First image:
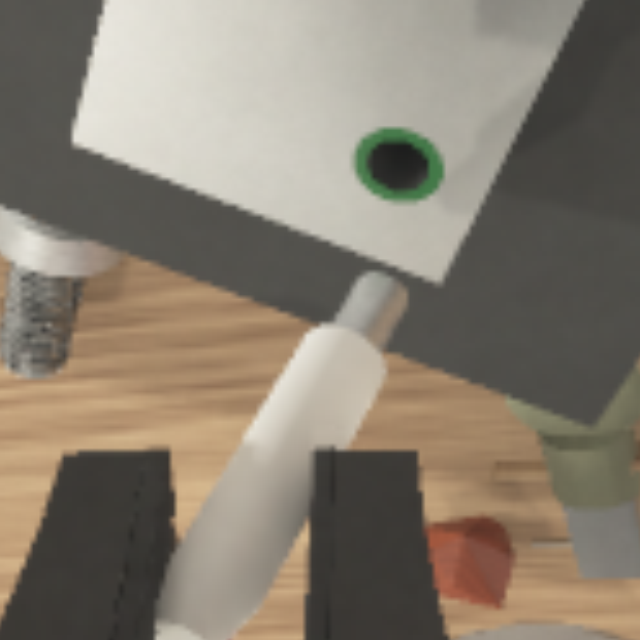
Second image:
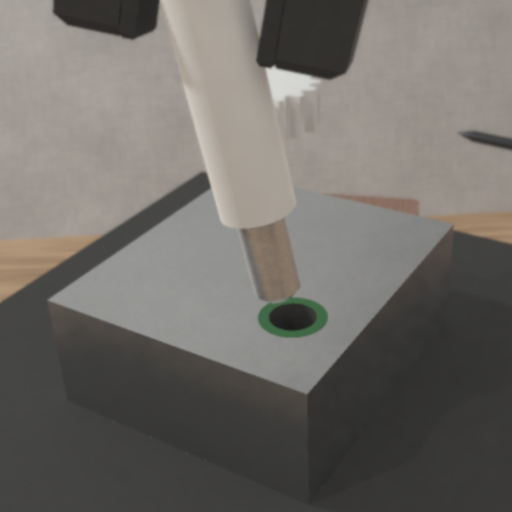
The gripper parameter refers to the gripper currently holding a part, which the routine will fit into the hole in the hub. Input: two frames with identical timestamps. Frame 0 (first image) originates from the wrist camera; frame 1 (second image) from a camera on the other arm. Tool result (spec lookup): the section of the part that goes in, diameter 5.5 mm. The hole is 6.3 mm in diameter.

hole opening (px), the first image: [398, 166]
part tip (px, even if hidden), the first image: [385, 289]
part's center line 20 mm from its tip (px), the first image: [307, 423]
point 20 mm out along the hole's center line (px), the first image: [360, 297]
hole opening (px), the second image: [292, 317]
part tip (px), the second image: [279, 294]
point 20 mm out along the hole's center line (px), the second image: [289, 176]
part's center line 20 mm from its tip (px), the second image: [239, 134]
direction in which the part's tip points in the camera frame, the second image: [0.22, 0.87, 0.45]
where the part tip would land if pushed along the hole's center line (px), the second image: [281, 356]
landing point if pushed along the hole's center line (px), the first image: [400, 232]
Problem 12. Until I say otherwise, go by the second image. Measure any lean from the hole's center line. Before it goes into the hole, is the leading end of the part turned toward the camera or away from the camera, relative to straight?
toward
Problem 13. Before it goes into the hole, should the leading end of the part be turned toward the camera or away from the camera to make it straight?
away
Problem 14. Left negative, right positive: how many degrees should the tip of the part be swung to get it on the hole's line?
-10.4°
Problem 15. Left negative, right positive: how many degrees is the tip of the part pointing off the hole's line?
10.4°
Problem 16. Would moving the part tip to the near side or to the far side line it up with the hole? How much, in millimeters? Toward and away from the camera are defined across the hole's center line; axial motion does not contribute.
far side, 8.3 mm
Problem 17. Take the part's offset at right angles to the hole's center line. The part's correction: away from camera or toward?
Away from the camera.
